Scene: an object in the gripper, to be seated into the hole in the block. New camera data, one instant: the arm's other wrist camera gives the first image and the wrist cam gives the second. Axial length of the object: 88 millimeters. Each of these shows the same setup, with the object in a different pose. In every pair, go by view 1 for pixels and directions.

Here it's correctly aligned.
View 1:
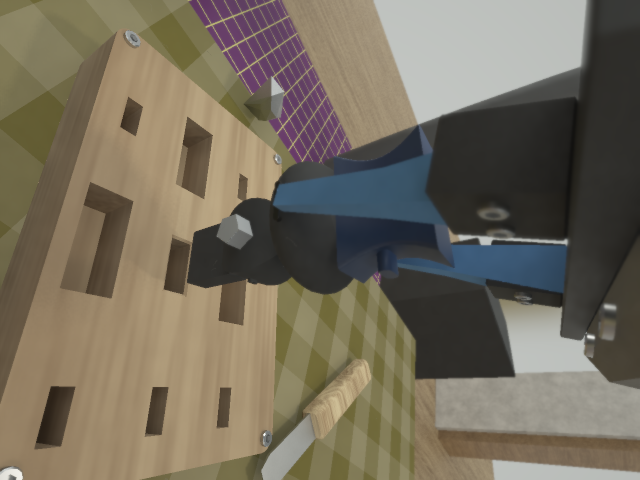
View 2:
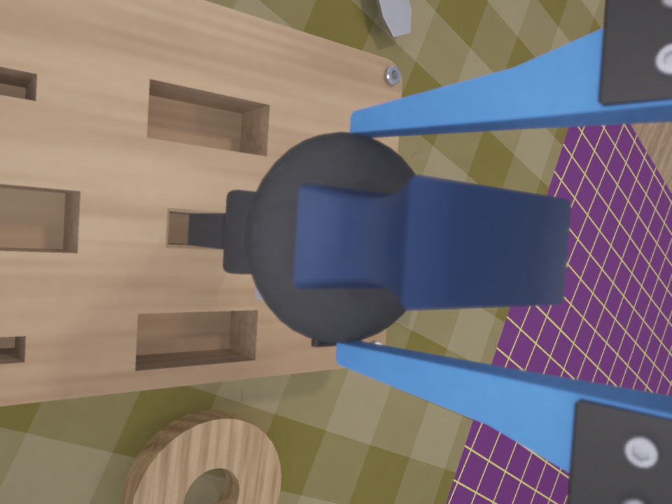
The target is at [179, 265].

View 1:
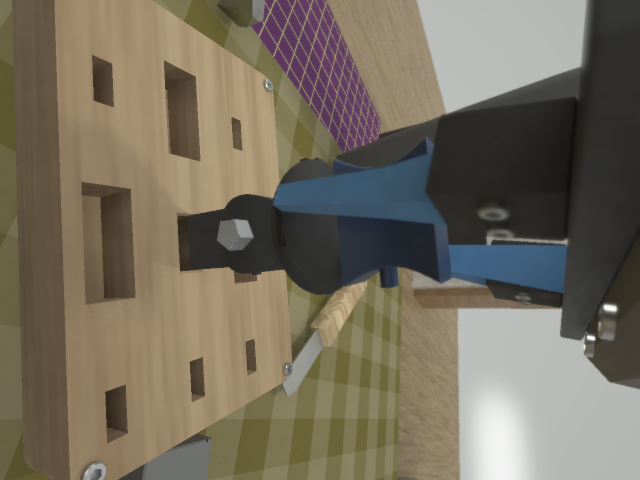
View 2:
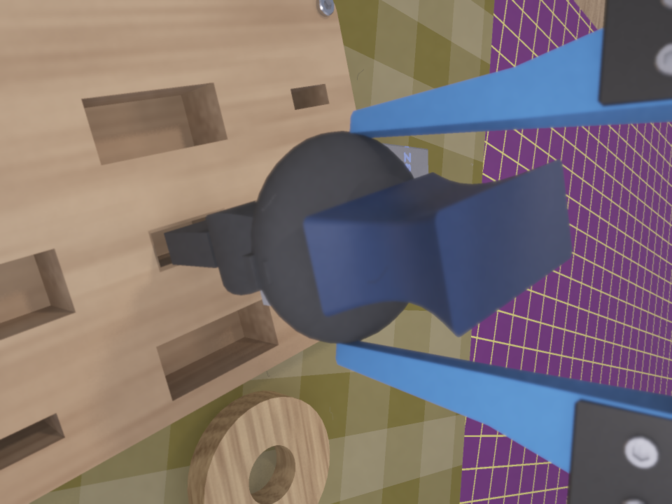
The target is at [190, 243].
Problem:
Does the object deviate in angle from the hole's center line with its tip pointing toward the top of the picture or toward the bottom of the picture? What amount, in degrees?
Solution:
0°
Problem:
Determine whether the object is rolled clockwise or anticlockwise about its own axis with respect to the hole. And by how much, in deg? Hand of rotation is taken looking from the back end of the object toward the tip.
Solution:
0°
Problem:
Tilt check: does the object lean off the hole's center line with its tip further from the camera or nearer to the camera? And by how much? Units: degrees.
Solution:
0°
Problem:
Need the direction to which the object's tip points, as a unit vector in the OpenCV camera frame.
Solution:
[-0.86, 0.09, 0.51]

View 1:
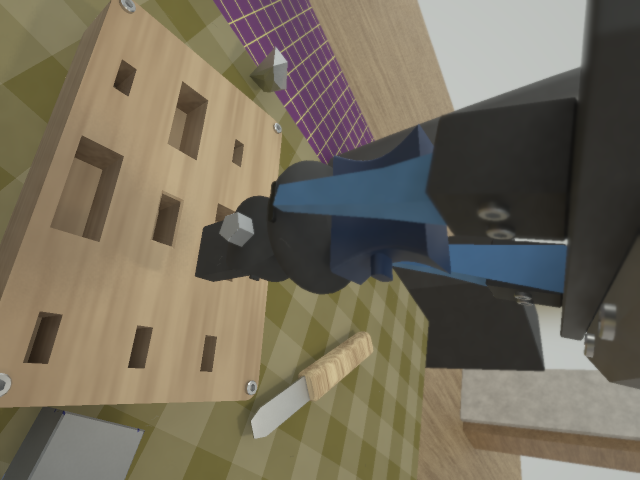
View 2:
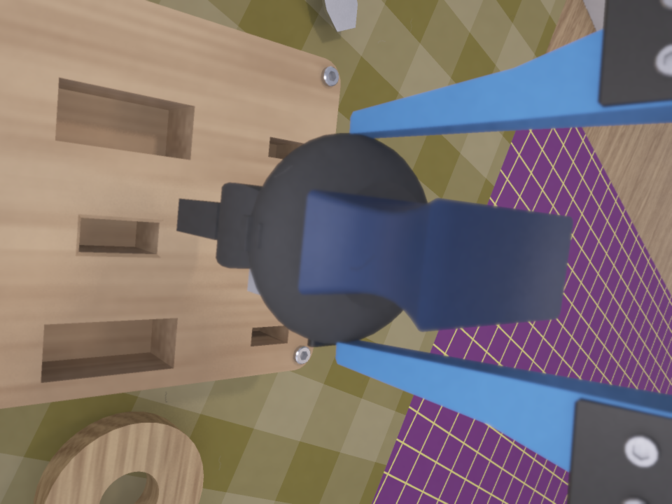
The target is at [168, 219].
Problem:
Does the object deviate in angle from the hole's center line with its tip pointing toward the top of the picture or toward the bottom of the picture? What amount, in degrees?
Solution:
0°
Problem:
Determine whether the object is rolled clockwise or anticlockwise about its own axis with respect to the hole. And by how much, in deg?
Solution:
0°
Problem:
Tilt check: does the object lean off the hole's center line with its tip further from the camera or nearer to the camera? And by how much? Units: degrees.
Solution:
0°
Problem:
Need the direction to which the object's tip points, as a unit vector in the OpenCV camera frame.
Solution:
[-0.80, 0.18, 0.57]
